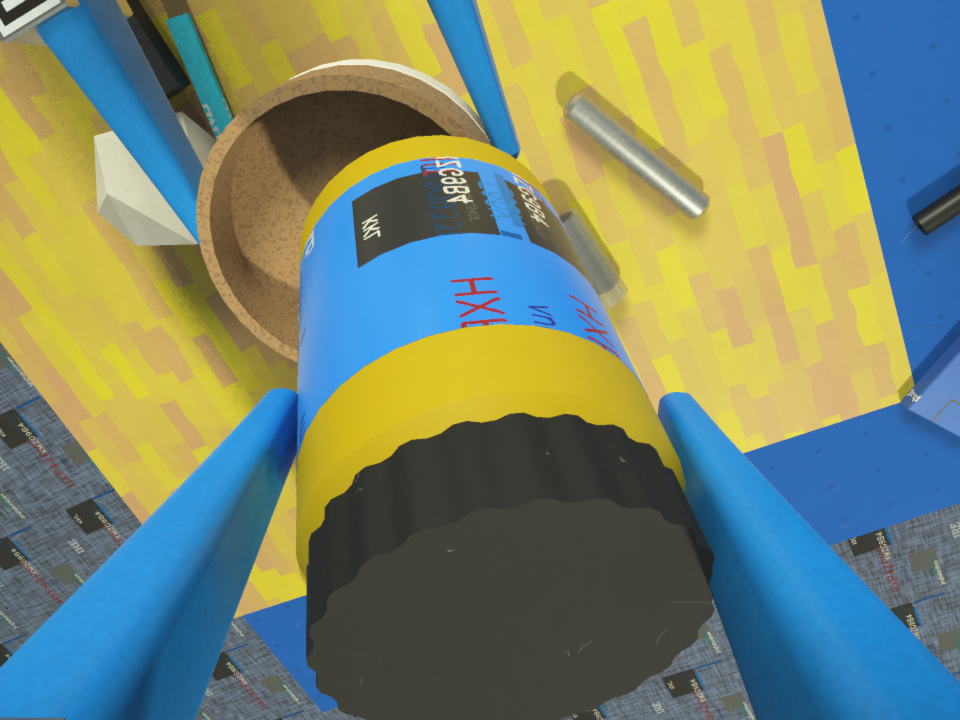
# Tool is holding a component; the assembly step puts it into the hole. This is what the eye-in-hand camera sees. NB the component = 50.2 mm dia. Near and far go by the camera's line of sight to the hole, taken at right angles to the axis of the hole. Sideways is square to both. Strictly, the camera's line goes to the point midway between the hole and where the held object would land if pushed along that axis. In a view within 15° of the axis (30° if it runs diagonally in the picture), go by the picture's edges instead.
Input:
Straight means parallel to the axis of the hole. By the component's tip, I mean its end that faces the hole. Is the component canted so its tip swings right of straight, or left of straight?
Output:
Left
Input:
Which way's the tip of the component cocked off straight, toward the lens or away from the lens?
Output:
Toward
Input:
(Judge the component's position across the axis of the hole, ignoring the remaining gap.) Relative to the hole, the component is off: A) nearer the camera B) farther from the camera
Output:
A
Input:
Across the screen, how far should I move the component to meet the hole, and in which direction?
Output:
15.2 mm to the left
